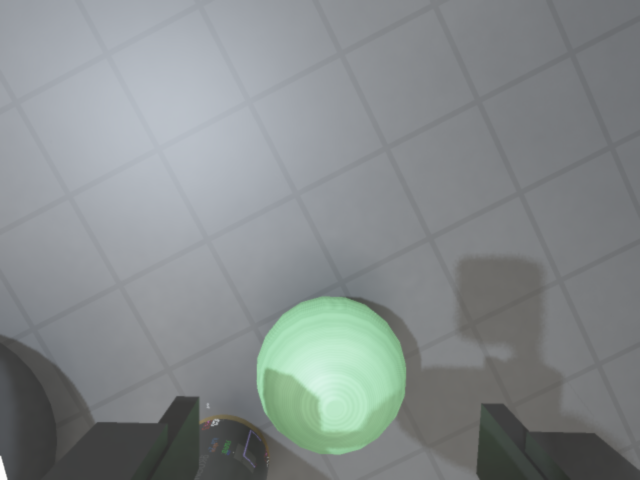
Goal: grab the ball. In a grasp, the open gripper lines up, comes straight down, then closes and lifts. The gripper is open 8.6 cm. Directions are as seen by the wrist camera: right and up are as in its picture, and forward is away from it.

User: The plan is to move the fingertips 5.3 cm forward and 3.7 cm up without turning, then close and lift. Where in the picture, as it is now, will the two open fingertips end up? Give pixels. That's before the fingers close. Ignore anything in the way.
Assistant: (236, 290) and (431, 295)

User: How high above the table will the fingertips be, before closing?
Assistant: 5.0 cm

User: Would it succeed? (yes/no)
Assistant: no

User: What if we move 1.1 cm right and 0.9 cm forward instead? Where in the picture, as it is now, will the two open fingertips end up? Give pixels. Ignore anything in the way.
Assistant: (241, 418) and (499, 424)

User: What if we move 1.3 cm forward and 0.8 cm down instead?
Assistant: (212, 435) and (462, 440)
